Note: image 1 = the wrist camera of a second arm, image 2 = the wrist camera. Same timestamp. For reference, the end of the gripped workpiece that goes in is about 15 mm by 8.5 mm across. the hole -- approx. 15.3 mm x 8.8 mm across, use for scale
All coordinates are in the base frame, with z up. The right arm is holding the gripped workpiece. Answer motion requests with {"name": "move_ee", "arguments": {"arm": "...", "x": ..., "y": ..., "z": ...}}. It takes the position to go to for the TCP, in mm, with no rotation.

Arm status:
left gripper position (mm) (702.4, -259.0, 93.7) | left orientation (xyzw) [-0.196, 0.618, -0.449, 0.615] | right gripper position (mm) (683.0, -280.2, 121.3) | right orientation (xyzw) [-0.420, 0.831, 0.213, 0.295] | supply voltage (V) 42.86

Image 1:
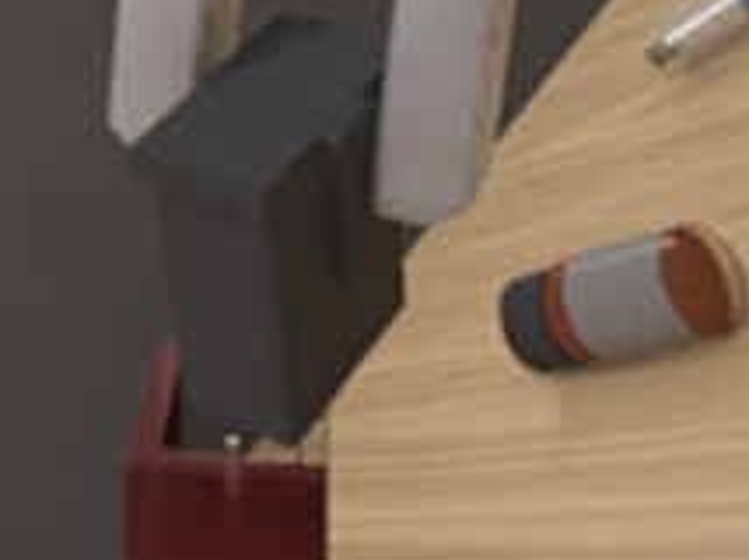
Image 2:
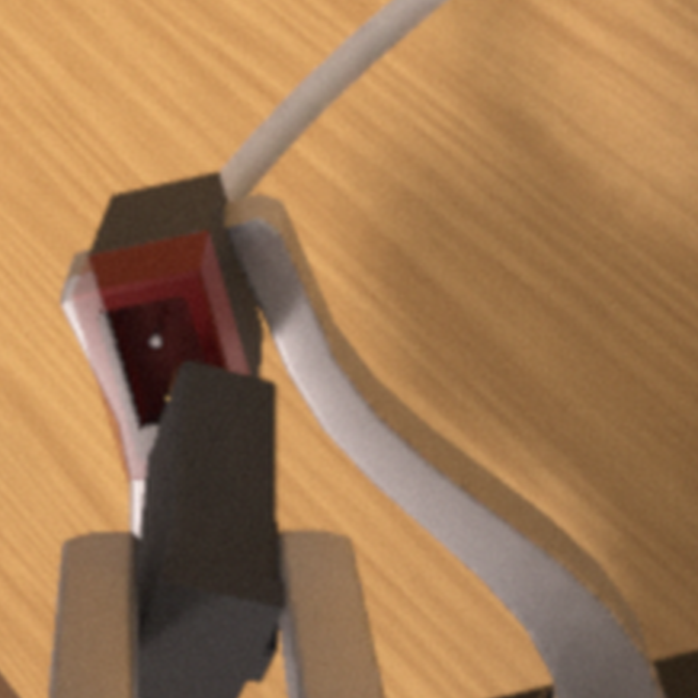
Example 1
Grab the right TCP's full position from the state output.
(683.0, -280.2, 121.3)

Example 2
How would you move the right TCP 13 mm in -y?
{"name": "move_ee", "arguments": {"arm": "right", "x": 683.0, "y": -293.2, "z": 121.3}}
